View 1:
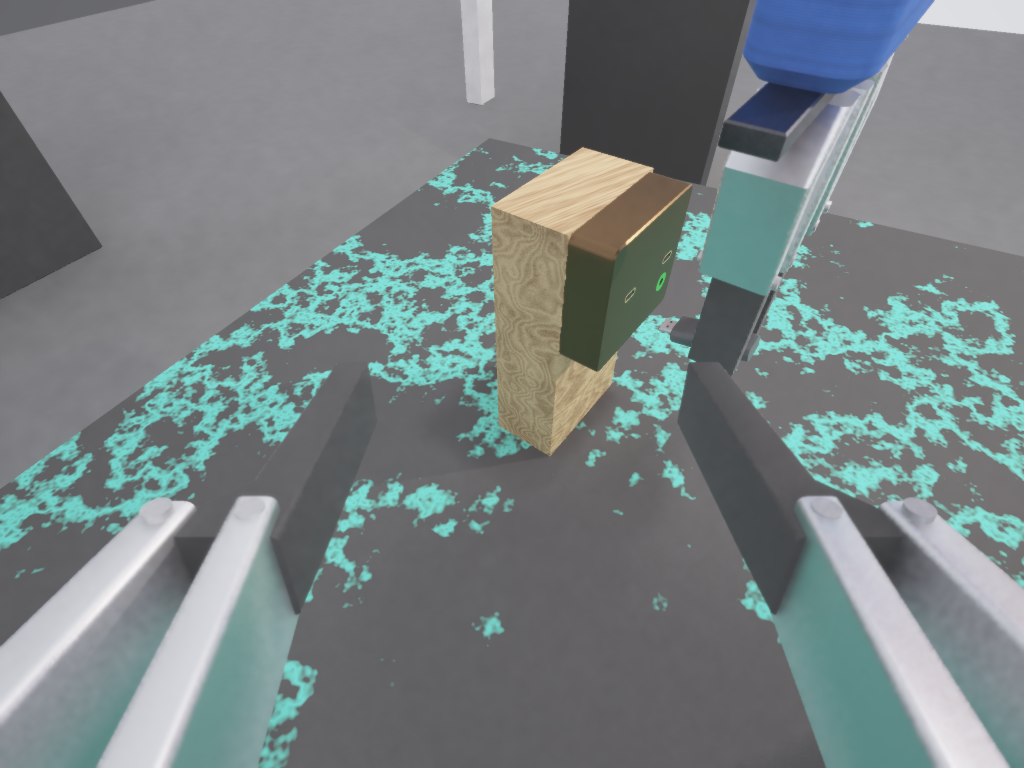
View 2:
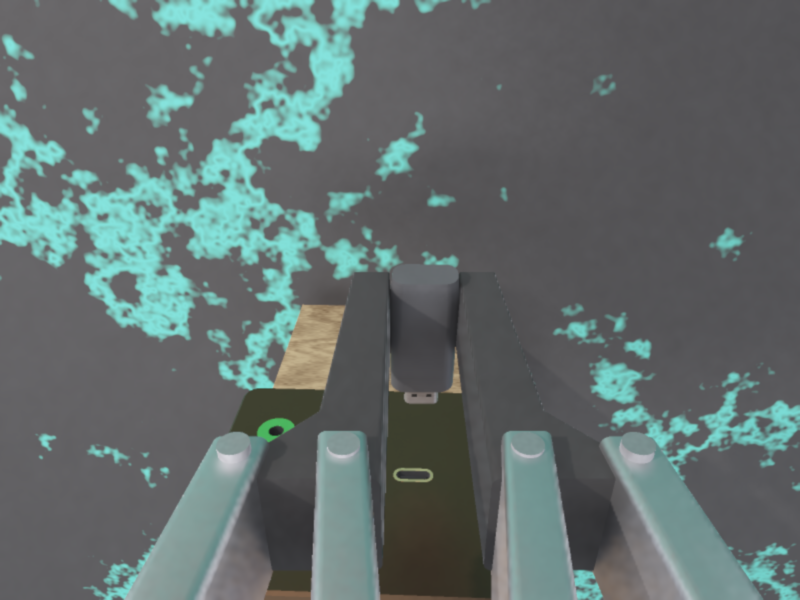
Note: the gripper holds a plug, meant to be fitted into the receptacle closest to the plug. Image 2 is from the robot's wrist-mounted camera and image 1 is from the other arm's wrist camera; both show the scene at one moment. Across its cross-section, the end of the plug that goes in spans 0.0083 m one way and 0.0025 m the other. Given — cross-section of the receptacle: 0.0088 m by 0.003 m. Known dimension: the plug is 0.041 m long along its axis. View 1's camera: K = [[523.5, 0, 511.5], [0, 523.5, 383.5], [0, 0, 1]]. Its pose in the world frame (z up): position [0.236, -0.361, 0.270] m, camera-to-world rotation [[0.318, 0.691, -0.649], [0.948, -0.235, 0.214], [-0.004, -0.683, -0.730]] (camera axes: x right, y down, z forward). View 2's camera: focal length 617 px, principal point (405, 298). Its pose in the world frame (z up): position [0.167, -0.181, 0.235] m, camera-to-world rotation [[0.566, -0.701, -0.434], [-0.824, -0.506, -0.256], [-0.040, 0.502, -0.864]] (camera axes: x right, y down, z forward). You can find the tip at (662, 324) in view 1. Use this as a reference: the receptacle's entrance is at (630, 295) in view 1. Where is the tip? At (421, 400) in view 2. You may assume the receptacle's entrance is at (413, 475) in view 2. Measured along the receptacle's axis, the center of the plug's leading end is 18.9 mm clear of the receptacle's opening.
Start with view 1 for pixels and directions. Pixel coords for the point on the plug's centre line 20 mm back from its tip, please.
(705, 335)
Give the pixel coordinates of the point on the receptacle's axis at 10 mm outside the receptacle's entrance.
(649, 303)
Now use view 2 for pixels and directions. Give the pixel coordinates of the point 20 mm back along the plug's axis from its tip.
(423, 344)
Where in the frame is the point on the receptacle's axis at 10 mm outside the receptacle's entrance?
(413, 446)
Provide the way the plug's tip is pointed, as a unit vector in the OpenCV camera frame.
[0.00, 0.76, 0.66]
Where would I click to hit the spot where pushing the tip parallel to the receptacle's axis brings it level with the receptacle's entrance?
(420, 455)
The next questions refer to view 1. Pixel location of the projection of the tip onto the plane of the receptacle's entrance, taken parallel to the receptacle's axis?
(626, 309)
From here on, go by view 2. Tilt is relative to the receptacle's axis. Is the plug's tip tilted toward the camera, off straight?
No.
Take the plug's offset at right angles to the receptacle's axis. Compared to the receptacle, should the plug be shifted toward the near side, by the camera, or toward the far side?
Toward the near side, 7 mm.
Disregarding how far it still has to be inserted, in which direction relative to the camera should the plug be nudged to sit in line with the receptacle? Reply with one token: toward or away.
toward
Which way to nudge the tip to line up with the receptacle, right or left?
left
